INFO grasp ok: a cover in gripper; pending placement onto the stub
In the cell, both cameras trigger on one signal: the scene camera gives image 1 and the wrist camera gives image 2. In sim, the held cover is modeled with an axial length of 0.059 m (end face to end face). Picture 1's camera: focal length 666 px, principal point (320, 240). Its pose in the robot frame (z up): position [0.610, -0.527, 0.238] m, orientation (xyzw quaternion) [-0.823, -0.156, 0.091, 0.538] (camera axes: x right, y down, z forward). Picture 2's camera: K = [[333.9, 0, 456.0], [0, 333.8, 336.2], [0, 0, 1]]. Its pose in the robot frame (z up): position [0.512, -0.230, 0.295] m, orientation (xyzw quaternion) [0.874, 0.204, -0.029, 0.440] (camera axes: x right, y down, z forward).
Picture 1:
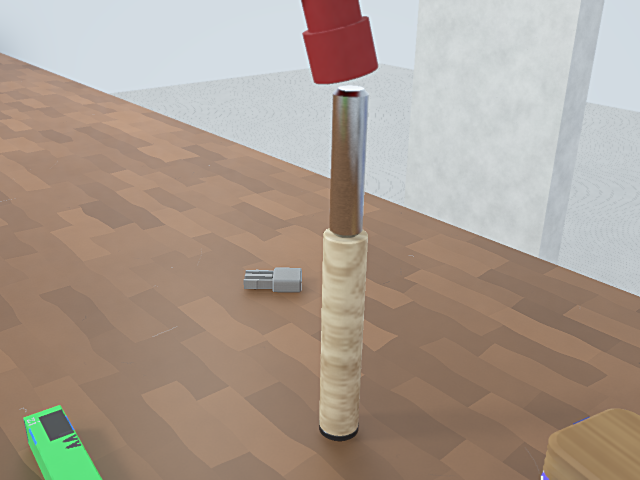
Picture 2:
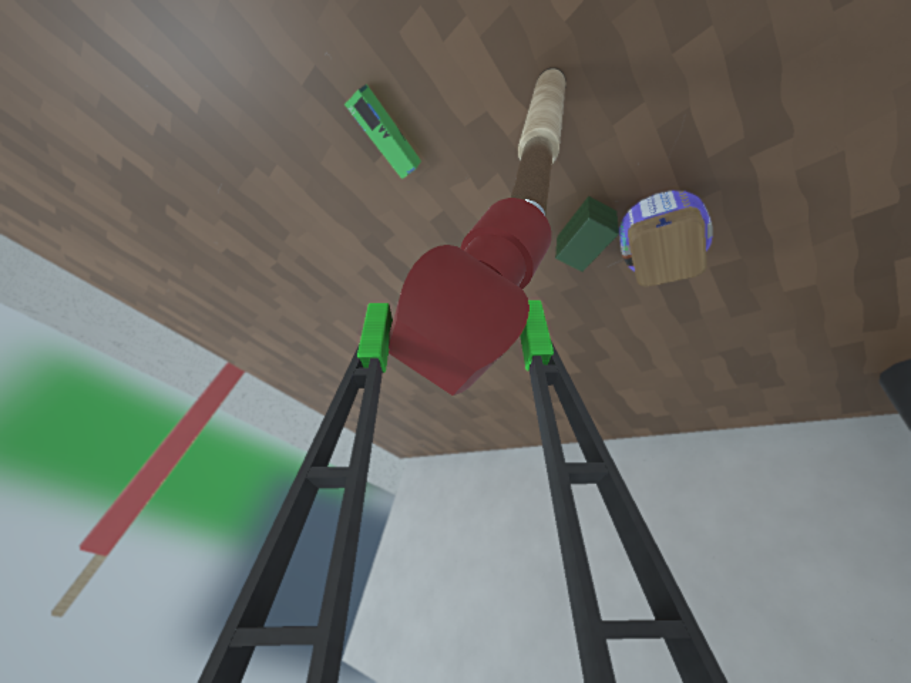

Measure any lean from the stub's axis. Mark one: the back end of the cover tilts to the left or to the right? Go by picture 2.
left
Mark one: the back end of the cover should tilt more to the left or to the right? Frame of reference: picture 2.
right
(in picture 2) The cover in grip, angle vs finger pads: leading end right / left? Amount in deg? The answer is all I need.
28 degrees right
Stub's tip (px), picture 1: (351, 88)
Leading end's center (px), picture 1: (346, 74)
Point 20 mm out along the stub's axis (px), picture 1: (353, 31)
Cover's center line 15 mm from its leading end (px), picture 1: (336, 33)
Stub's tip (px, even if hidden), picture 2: (524, 221)
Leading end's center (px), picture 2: (516, 232)
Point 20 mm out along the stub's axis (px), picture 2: (517, 257)
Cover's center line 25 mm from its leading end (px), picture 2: (485, 276)
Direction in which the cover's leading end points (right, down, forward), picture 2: [0.46, -0.70, 0.54]
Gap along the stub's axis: 5 mm
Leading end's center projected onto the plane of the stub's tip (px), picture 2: (518, 224)
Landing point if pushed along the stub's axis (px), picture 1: (345, 88)
